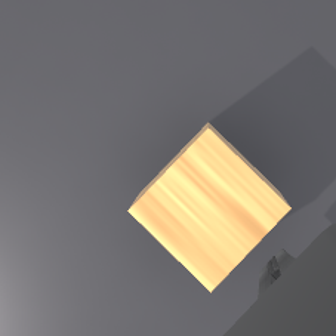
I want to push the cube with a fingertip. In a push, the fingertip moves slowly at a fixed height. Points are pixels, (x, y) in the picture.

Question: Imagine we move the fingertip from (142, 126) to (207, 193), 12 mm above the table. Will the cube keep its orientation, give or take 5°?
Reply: Yes
